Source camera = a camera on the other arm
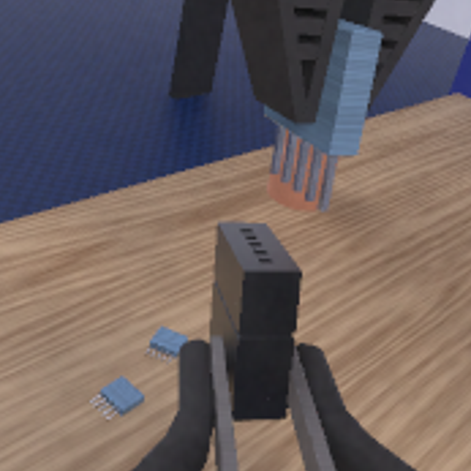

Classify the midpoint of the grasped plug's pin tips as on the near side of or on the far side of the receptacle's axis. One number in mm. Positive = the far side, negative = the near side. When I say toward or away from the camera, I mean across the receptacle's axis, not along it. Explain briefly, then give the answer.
Tip at (297, 190), receptacle at (255, 244)
Gap along the axis ≈ 9.9 mm
Pushed straight in, it lands at (290, 254)
Its miss has a component of 6.6 px to the near side
Scale that way ≈ 2.15 px/mm
Offset = 6.6 / 2.15 = 3.1 mm
Final answer: -3.1
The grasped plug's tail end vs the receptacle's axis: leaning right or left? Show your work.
Tip at (297, 190)
10 mm back along its center line: (308, 125)
If it were straight, that would be at (303, 122)
The difference has a component of 4.8 px right
At about 7.1 px/mm, that's 4.8 / 7.1 = 0.7 mm
Its tail end leans asin(0.7 / 10) = 4° that way, so its tip points left
Final answer: right
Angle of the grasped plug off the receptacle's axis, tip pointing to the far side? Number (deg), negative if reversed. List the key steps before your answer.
If it were straight, the grasped plug would be seen about 76° from end-on
It's seen about 70° from end-on
Its tail end leans 76 - 70 = 6° to the near side, so its tip points to the far side
Final answer: 6
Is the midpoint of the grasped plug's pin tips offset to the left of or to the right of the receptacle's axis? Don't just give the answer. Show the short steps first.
Tip at (297, 190), receptacle at (255, 244)
Gap along the axis ≈ 9.9 mm
Pushed straight in, it lands at (290, 254)
Its miss has a component of 35.5 px right
Scale that way ≈ 6.61 px/mm
Offset = 35.5 / 6.61 = 5.4 mm
Final answer: right
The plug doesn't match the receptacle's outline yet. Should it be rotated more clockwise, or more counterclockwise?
It should be rotated more clockwise.
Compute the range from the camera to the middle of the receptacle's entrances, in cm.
10.7 cm
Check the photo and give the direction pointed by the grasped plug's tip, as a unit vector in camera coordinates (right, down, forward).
[-0.13, 0.93, 0.35]
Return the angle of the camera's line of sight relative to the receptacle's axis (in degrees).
71 degrees
